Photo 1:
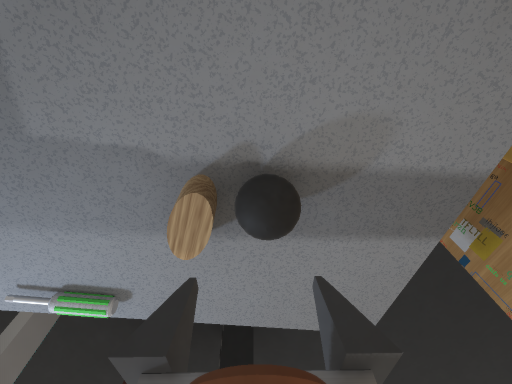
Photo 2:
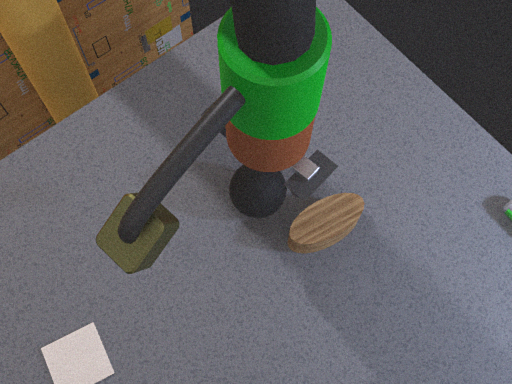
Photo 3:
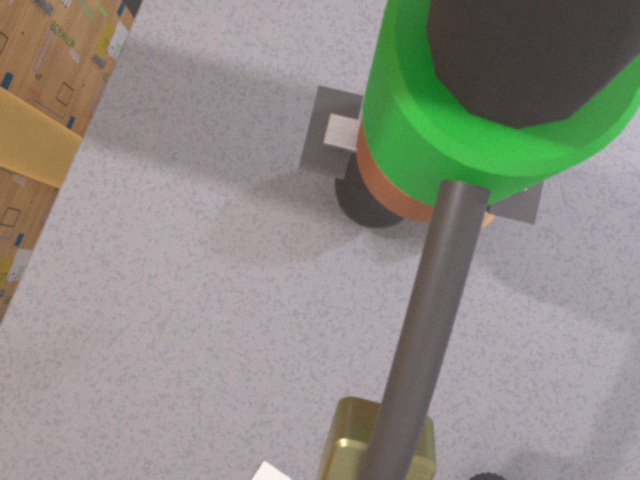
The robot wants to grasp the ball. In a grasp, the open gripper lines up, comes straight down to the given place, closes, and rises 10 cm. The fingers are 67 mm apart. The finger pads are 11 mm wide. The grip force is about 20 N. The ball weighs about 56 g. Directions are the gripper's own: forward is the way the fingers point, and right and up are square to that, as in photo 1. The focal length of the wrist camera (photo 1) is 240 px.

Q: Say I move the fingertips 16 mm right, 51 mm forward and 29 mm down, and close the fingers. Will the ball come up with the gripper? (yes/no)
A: no
